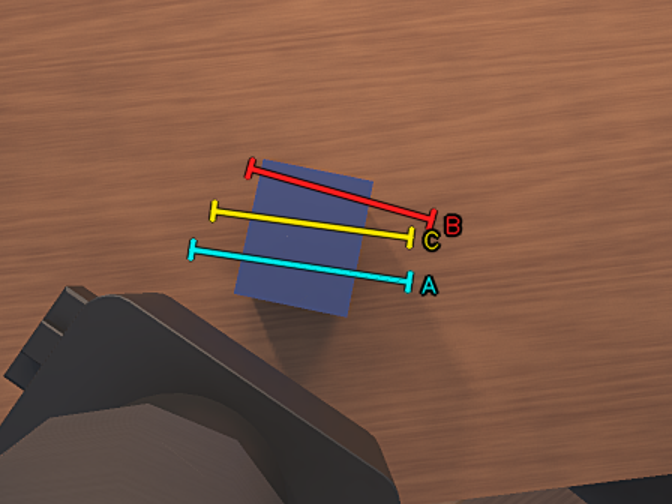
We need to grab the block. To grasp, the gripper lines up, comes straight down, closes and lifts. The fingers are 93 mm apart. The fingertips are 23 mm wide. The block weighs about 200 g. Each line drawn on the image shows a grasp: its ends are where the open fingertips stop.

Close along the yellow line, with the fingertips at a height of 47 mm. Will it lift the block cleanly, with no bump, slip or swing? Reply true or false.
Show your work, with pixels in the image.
Open fingertips: (213, 211) and (410, 237)
Way in: clear.
The fingers overlap it by 28 mm from their tips.
Width at the pads: 50 mm
Once gripped, the pads press on it head-on.
Weight: about 200 g
Center of mass: (305, 241), 8 mm horizontally from the middle of where it's gripped
The pads can hold that.
Answer: true
